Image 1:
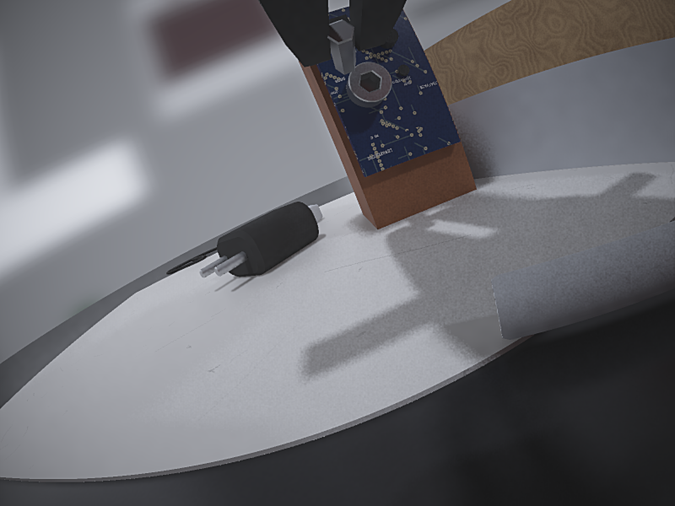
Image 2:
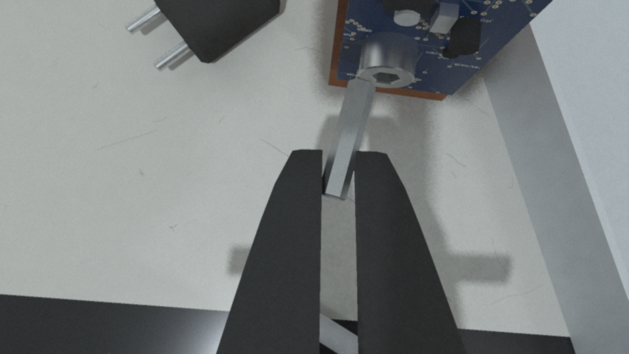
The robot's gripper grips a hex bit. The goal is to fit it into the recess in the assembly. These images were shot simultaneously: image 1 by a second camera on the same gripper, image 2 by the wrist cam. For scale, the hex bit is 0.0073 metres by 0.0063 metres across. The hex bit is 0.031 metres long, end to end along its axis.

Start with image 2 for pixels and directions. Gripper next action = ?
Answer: Swing the hex bit's rear end 7° right, pivoting on its tip. Shift the hex bit 5.9 mm right and 7.9 mm away from the camera. Then slide it straight in.
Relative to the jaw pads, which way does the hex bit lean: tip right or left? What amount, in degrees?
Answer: 14° right
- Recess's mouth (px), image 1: (370, 81)
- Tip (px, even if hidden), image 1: (345, 65)
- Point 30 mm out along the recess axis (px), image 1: (387, 51)
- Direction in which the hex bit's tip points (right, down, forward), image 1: [0.06, -0.30, 0.95]
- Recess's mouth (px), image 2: (385, 78)
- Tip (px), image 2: (362, 82)
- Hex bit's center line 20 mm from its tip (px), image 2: (342, 156)
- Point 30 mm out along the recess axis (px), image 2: (372, 184)
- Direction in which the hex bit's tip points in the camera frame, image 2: [0.27, -0.96, 0.12]
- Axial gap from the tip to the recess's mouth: 4.9 mm
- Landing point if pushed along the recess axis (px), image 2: (365, 65)
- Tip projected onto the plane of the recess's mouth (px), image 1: (344, 69)
